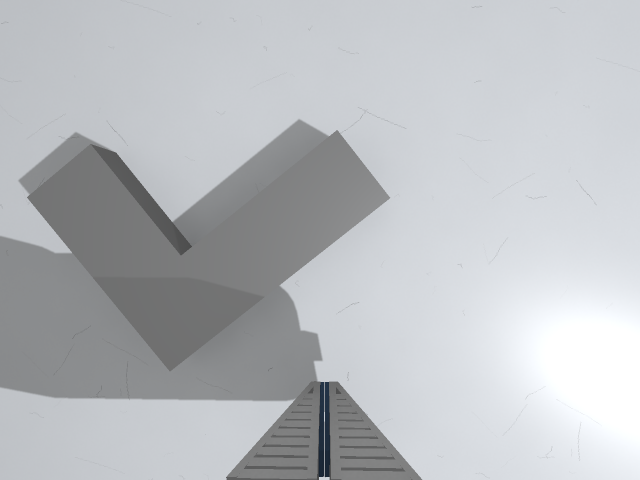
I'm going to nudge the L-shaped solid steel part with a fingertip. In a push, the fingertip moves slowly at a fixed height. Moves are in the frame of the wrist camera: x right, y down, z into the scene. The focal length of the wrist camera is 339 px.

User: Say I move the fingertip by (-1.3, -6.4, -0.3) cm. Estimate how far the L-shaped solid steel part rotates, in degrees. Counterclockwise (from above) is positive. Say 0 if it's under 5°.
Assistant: 22

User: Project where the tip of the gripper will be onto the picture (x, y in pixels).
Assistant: (287, 222)

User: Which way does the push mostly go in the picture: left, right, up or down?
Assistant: up
